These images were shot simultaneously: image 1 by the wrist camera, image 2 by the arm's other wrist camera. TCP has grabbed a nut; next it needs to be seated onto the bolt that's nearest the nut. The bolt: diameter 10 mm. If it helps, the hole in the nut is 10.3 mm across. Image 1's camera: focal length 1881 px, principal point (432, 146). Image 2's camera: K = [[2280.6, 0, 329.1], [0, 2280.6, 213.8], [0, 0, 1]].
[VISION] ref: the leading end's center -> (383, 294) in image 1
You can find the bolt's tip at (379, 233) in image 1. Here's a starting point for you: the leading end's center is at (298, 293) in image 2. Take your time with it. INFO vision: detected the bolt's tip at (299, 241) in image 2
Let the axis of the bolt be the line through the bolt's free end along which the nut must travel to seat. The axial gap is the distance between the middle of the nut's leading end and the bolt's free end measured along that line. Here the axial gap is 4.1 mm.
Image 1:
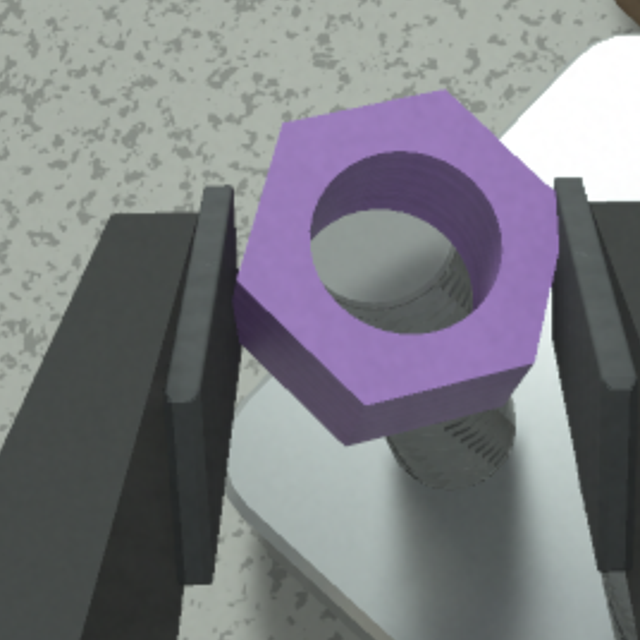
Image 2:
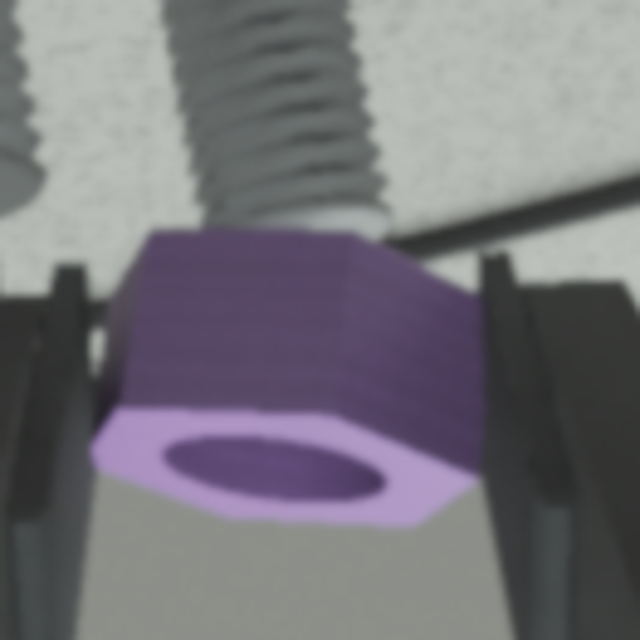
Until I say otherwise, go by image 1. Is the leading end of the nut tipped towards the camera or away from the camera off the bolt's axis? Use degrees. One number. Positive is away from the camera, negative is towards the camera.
11
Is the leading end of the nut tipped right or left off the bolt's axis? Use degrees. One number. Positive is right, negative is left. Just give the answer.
-15
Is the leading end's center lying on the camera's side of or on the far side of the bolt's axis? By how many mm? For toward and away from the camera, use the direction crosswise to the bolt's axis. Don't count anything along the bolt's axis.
Camera's side, 5.9 mm
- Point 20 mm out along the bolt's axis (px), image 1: (313, 60)
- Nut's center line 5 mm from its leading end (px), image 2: (284, 396)
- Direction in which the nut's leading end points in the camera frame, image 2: [0.12, -0.92, 0.38]
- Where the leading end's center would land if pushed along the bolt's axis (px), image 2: (282, 209)
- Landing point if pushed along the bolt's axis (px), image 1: (395, 323)
